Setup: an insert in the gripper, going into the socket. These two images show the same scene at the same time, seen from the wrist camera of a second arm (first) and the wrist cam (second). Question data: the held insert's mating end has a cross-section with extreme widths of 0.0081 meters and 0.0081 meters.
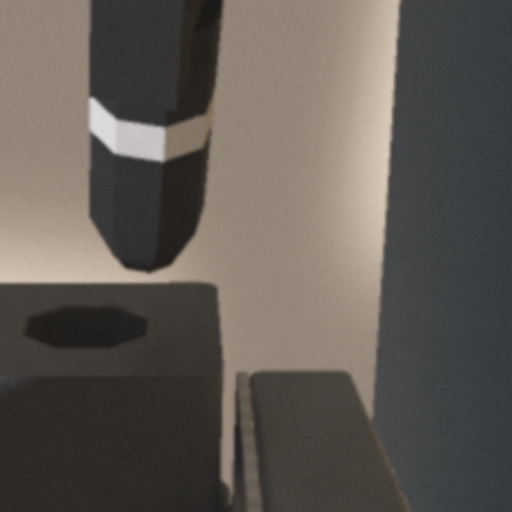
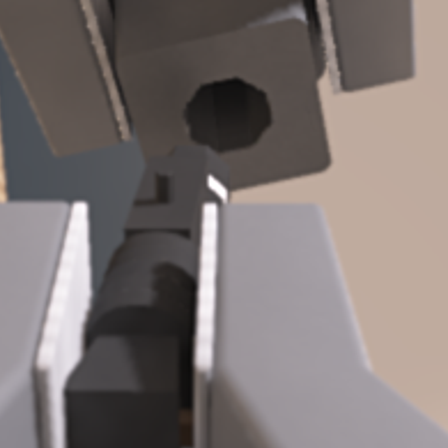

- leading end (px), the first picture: (144, 253)
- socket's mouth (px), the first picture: (86, 325)
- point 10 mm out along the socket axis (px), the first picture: (82, 195)
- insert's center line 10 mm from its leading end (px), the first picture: (150, 139)
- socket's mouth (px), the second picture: (227, 116)
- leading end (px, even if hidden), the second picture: (195, 171)
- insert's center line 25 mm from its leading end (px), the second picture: (173, 257)
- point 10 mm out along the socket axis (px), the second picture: (233, 173)
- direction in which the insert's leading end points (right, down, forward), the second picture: [0.10, -0.50, 0.86]
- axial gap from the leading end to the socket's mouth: 4.9 mm
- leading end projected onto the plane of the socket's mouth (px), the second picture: (193, 143)
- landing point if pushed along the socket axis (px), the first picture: (144, 313)

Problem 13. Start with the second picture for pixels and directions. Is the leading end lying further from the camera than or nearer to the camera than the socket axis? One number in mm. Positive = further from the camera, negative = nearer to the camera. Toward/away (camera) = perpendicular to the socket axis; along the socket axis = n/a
3.1

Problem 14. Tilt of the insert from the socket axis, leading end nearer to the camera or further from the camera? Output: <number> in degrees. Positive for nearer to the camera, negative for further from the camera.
-20

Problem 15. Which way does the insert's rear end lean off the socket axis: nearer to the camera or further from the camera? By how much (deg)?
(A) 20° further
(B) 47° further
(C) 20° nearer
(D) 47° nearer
C

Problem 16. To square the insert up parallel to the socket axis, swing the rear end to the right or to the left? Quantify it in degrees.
6° right

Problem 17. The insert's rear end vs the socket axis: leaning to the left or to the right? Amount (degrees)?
6° left
